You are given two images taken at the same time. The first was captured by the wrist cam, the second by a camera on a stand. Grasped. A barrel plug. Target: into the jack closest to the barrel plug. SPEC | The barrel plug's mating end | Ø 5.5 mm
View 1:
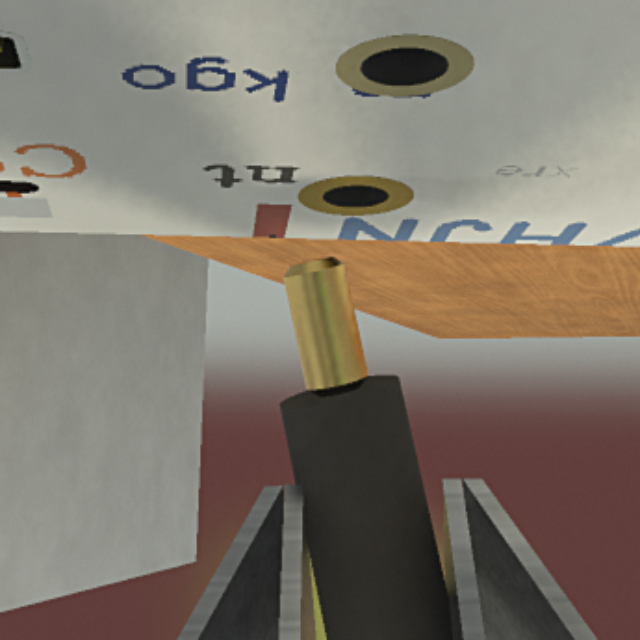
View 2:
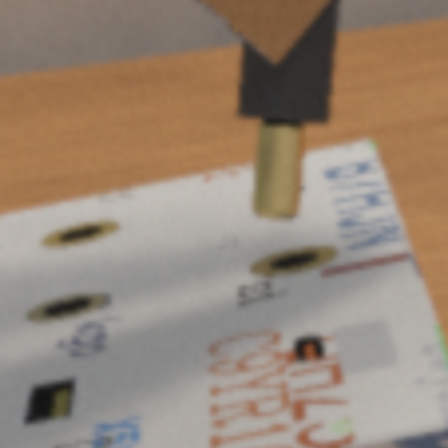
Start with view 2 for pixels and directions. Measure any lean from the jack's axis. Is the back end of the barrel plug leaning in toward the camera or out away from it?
away
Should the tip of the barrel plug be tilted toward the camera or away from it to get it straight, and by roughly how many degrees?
Away from the camera, 14°
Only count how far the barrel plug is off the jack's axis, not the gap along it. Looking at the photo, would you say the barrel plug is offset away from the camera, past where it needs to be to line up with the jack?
No
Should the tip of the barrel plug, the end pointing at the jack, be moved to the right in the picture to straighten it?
Yes
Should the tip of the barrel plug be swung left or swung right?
It should be swung right.
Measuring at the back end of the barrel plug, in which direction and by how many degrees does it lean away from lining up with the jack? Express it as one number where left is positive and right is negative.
-17°
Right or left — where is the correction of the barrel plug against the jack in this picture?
Right
